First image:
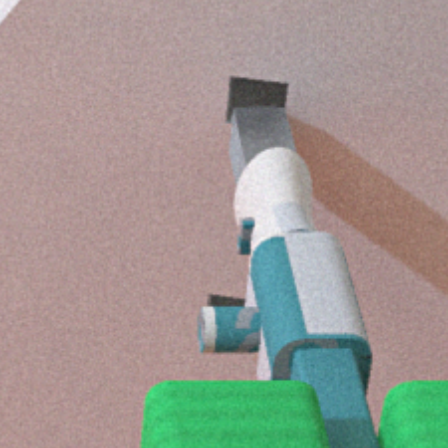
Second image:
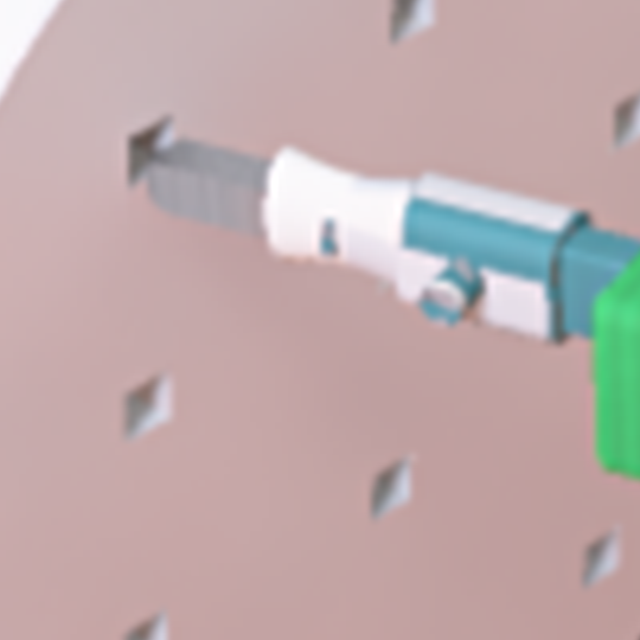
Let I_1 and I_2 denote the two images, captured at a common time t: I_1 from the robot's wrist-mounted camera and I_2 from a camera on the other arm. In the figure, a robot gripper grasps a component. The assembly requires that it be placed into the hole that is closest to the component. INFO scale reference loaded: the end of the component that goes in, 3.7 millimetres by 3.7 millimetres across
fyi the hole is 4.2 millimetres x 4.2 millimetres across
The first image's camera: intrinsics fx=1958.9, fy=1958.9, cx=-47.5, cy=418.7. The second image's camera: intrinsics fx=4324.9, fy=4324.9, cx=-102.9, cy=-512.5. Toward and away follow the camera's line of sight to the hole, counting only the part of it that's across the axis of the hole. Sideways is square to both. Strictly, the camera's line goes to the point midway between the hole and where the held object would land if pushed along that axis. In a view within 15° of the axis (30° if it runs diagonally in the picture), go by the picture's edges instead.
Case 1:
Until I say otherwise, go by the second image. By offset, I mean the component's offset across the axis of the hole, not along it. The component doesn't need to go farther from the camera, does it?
No, it doesn't.
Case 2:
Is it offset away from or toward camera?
Away
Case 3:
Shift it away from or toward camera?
Toward
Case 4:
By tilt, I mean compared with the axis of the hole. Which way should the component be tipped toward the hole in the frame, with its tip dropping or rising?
rising
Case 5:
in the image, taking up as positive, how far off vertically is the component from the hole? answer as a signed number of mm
-0.9 mm
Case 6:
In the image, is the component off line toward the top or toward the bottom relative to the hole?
Toward the bottom
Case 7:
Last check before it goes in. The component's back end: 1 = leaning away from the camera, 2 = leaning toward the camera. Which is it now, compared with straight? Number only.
1
